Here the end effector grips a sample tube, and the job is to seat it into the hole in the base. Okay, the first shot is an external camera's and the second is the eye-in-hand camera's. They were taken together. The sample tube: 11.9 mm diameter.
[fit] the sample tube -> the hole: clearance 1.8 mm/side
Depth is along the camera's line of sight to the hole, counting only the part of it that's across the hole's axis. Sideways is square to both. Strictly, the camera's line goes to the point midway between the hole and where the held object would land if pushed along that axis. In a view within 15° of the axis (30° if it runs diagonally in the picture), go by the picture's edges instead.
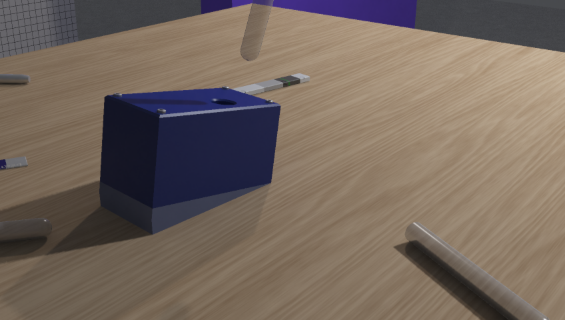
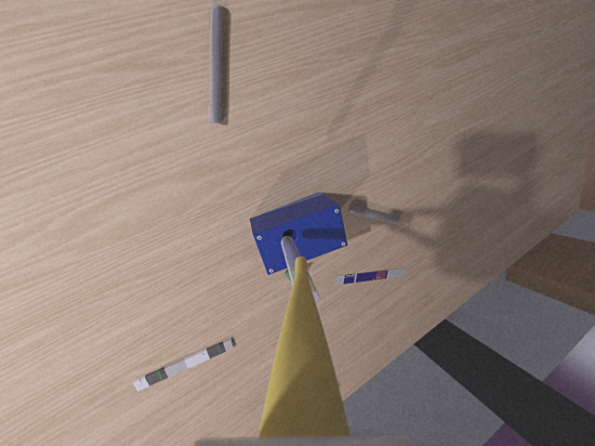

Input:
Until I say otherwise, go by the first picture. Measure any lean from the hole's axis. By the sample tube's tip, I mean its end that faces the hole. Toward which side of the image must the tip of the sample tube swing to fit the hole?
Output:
Right
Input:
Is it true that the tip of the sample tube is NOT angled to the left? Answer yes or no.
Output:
no
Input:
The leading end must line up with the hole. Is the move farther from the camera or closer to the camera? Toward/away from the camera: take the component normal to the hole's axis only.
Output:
Farther
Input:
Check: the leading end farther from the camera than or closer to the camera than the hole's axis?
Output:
Closer
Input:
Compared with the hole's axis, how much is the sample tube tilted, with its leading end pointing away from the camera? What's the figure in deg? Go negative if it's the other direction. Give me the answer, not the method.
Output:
+3
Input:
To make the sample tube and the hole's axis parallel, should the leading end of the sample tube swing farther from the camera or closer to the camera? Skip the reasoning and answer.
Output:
Closer
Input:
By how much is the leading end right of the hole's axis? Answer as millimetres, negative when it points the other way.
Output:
+12.5
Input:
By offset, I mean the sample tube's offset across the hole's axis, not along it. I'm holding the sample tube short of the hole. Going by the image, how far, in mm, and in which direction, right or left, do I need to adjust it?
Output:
12.5 mm, left
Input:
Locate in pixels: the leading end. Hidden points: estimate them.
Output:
x=247, y=60
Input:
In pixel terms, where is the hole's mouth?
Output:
x=223, y=101
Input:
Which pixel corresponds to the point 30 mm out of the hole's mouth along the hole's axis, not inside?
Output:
x=227, y=54
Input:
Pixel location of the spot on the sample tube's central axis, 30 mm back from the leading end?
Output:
x=260, y=12
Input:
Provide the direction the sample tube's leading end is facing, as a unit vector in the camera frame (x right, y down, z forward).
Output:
[-0.27, 0.91, 0.31]
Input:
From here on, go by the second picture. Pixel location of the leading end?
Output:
x=286, y=240
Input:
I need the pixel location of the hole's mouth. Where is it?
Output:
x=290, y=236
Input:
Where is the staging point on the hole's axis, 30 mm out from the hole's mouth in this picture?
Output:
x=297, y=248
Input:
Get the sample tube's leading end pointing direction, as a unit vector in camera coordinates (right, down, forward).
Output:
[-0.15, -0.21, 0.97]
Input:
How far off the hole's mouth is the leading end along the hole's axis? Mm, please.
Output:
28.2 mm
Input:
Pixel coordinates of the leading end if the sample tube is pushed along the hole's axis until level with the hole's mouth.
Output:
x=281, y=230
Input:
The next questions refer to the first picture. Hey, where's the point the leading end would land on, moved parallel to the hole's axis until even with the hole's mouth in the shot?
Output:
x=242, y=104
